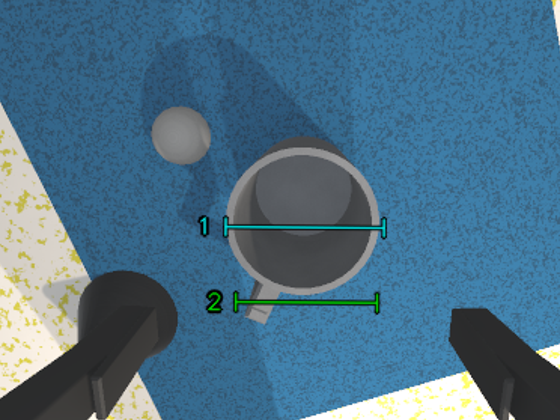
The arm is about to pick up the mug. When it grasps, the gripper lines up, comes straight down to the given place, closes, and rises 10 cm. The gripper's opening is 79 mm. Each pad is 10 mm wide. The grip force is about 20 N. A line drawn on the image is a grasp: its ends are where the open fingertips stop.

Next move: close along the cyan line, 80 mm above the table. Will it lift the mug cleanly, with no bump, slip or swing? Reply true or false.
true
